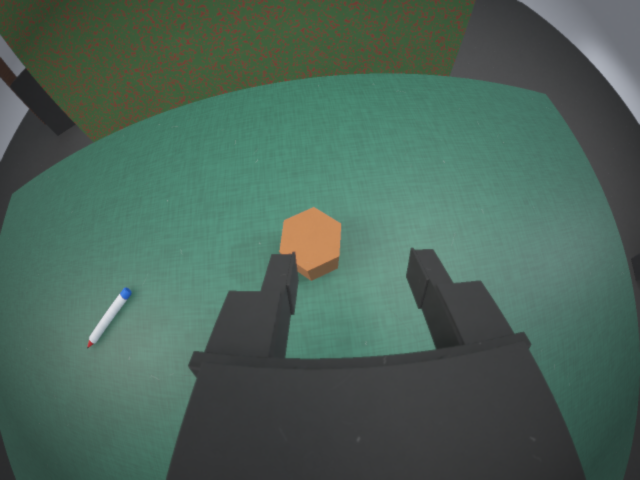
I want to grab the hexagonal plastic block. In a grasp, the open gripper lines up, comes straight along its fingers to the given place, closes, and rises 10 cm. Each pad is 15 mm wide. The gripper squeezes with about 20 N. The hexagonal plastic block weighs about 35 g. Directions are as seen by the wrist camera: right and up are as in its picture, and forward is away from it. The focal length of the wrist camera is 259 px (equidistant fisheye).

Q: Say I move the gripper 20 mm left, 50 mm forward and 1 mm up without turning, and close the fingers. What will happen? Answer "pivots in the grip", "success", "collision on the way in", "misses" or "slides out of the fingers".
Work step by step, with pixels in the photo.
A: Open fingertips: (272, 256) and (349, 254)
Their height above the table: 32 mm
Way in: clear.
The fingers overlap it by 7 mm from their tips.
They meet a corner or a slope.
That's too steep for friction to hold.
Answer: slides out of the fingers
